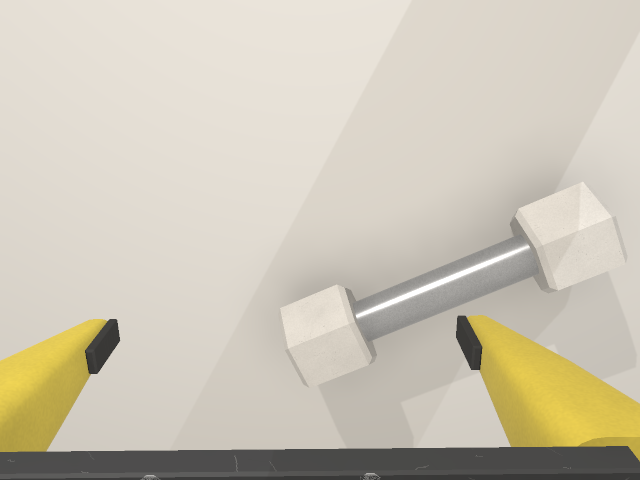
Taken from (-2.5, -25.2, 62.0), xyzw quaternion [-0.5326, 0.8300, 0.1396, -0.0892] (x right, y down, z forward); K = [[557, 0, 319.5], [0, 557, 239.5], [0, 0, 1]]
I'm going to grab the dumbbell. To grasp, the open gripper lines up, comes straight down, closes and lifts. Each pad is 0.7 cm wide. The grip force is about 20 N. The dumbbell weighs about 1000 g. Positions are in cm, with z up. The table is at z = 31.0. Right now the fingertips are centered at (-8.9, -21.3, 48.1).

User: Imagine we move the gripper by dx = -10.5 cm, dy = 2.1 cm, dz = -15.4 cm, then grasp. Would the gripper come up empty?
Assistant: Yes
